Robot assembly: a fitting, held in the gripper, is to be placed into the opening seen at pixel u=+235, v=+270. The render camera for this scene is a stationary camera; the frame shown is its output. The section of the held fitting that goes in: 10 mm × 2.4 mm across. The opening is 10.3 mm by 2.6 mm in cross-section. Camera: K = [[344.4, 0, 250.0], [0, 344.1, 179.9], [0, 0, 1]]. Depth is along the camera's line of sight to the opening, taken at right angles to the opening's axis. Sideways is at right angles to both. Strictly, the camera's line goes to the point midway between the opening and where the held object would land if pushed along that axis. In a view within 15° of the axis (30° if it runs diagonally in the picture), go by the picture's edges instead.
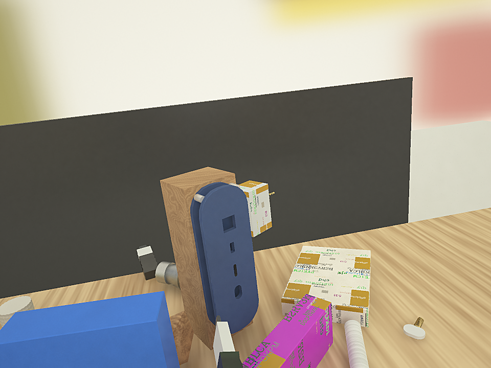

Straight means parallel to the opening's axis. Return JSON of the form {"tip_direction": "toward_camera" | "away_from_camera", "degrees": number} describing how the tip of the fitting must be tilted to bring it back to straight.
{"tip_direction": "toward_camera", "degrees": 16}
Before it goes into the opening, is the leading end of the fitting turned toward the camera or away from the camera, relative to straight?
away
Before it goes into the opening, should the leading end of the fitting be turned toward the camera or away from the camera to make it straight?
toward
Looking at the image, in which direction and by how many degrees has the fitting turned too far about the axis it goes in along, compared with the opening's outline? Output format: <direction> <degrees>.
clockwise 16
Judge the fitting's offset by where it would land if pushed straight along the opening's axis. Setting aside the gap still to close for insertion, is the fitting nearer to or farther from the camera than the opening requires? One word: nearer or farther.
nearer
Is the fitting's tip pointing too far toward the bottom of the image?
No
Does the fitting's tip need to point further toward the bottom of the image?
Yes
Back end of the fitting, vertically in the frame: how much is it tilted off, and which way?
20°, down
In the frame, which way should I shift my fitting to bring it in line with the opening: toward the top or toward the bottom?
top
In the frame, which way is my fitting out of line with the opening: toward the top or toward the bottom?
bottom
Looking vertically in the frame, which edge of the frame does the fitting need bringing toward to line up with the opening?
The top edge
